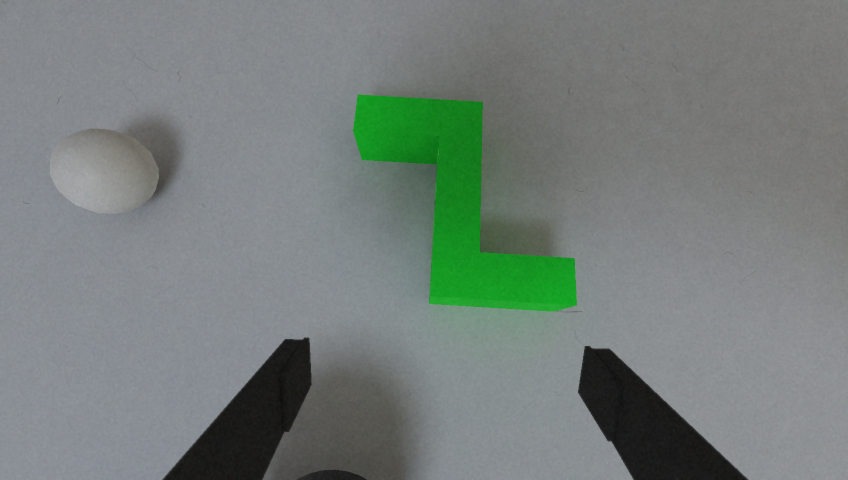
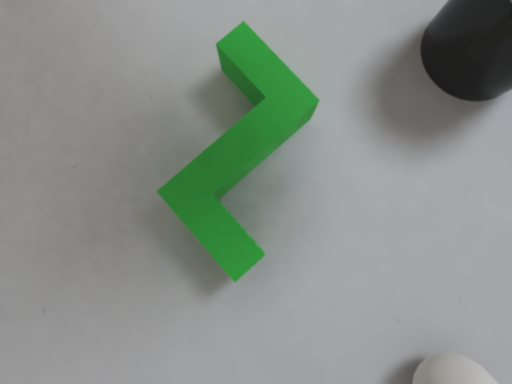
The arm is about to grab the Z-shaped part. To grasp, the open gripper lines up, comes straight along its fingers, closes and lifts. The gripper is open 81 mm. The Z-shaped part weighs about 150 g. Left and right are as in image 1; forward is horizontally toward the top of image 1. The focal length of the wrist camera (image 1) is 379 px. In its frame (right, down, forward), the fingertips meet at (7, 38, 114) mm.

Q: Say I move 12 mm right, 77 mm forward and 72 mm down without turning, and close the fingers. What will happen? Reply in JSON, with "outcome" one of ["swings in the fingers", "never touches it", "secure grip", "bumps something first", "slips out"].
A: {"outcome": "secure grip"}
